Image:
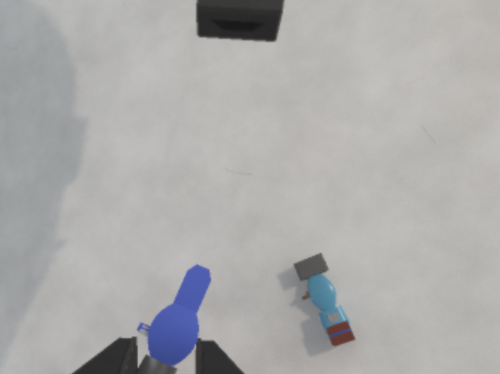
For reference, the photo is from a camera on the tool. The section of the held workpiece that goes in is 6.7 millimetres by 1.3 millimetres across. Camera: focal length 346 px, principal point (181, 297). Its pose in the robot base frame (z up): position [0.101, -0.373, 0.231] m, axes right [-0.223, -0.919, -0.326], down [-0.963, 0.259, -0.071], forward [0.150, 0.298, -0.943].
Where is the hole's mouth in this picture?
(237, 27)
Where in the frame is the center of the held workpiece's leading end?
(203, 267)
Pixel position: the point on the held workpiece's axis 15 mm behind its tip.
(179, 319)
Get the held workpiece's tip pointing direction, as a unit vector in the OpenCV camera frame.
[0.40, -0.91, 0.11]
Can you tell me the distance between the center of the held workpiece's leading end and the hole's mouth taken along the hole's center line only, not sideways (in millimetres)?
27.2
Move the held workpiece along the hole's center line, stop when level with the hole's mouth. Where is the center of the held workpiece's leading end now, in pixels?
(217, 165)
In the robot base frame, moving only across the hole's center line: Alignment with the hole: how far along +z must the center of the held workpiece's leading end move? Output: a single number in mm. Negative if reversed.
41.9
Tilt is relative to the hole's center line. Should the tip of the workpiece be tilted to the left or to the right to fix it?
The tip should be tilted to the left.
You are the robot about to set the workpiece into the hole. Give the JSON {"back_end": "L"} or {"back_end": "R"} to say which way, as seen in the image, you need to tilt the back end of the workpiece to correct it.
{"back_end": "R"}
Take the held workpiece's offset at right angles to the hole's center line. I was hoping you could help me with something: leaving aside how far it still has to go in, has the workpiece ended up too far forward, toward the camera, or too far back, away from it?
back
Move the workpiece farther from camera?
No
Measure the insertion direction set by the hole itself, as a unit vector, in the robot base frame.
[0.93, -0.37, -0.03]
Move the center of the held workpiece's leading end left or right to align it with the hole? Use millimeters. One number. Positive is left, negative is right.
0.0
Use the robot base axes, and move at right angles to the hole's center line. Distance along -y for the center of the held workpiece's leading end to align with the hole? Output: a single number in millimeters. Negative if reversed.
12.0
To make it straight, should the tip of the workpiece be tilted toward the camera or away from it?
The tip should be tilted 4° toward the camera.
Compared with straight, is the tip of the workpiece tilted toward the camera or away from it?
The tip is tilted 4° away from the camera.
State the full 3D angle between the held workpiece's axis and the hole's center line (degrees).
16
